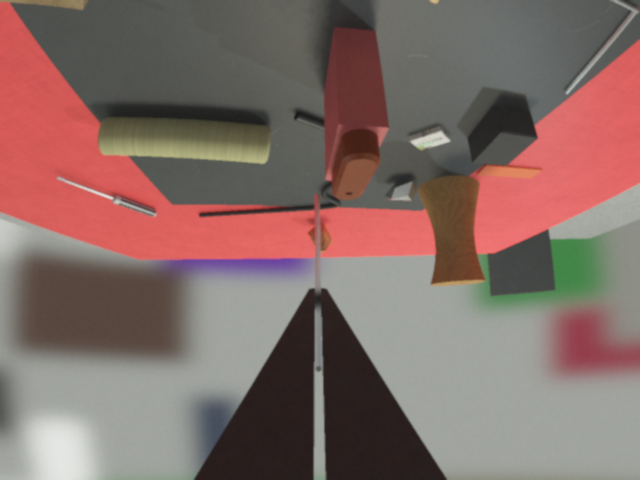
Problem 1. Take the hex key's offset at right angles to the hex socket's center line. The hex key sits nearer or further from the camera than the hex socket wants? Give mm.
Nearer, 4.8 mm.
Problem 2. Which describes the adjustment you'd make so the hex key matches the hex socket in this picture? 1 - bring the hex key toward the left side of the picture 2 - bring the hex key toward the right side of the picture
2
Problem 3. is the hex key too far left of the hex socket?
yes
